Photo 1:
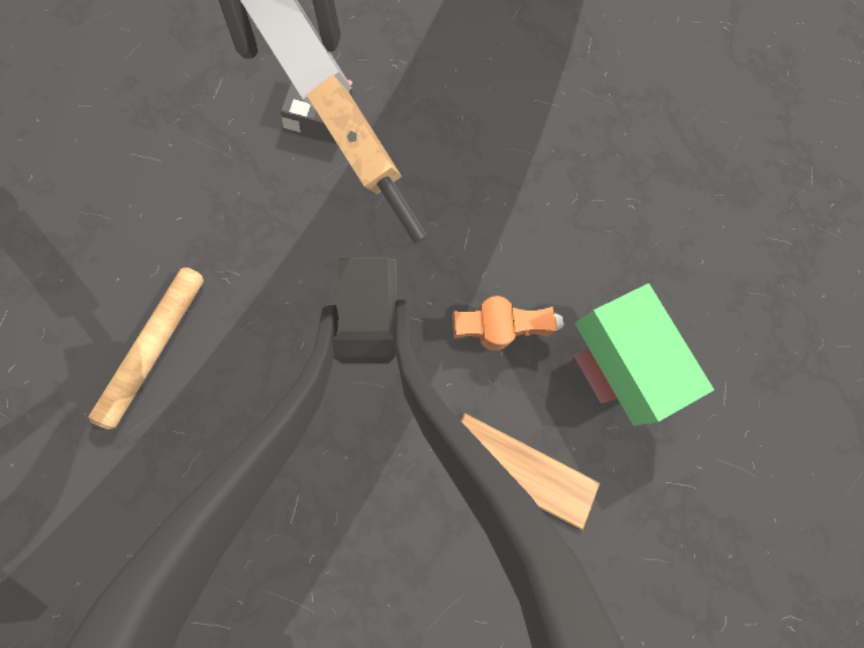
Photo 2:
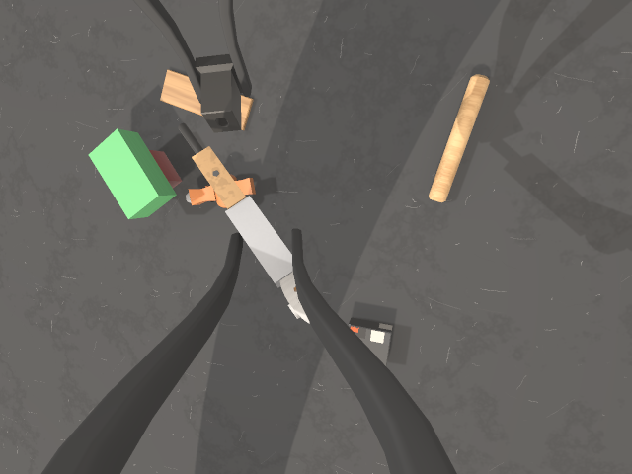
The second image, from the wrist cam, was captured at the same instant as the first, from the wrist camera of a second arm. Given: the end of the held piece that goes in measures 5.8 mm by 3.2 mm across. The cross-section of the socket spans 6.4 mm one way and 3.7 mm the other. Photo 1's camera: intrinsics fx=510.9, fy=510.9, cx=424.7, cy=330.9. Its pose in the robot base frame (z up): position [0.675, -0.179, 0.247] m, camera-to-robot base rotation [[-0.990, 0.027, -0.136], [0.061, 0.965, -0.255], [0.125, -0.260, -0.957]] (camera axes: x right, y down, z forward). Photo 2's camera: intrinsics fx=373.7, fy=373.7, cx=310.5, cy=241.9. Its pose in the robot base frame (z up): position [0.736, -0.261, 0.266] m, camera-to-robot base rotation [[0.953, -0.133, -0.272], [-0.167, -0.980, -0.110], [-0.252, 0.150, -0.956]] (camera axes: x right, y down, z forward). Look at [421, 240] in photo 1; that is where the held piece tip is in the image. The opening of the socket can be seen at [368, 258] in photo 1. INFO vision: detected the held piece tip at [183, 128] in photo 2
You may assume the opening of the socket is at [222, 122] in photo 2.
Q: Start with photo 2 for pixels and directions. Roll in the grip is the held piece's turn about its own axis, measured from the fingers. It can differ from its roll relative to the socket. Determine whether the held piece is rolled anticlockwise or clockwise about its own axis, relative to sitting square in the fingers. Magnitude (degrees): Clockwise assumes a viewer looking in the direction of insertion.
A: anticlockwise, 1 deg
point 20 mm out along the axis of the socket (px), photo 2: [222, 172]
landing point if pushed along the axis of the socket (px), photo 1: [421, 256]
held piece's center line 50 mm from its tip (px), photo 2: [259, 235]
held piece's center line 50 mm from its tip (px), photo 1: [300, 48]
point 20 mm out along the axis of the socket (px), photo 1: [366, 172]
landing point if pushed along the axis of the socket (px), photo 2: [183, 119]
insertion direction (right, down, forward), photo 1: [0.01, 1.00, 0.10]
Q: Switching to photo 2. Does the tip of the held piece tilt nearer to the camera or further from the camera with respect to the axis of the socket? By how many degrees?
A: further, 12 deg
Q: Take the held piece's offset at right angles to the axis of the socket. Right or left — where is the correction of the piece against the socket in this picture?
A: Right
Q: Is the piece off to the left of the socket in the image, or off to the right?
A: It's off to the left.
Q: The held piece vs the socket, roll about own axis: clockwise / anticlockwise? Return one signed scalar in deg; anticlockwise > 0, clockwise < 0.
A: -4
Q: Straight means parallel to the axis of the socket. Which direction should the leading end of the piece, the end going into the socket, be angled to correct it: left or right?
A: right
